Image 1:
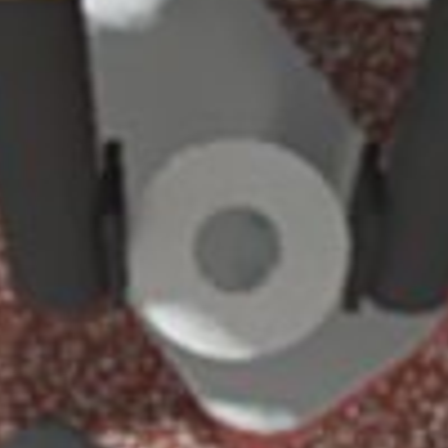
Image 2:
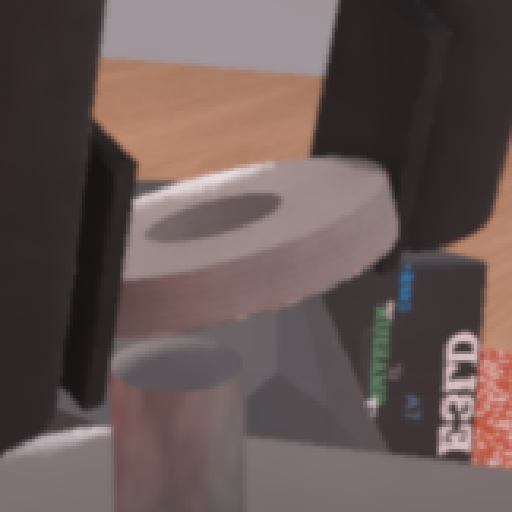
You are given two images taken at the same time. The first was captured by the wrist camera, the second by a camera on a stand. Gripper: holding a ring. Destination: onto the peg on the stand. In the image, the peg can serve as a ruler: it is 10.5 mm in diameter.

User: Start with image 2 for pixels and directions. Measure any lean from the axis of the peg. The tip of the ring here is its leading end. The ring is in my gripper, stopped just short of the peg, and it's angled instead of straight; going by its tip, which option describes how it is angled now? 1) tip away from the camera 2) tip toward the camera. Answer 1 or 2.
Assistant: 2

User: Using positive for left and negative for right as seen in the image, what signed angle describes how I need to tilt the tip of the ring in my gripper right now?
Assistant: 13.7°

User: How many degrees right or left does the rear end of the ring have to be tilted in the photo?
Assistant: 13.7° right.

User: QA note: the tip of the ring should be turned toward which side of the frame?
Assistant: Left

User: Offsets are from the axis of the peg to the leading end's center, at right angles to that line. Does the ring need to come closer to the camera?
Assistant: Yes.

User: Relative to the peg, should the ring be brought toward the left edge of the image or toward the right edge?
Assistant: It should be brought toward the left edge.

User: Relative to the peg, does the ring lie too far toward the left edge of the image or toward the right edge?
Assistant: It lies too far toward the right edge.

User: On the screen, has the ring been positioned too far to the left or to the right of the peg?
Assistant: It has been positioned too far to the right.
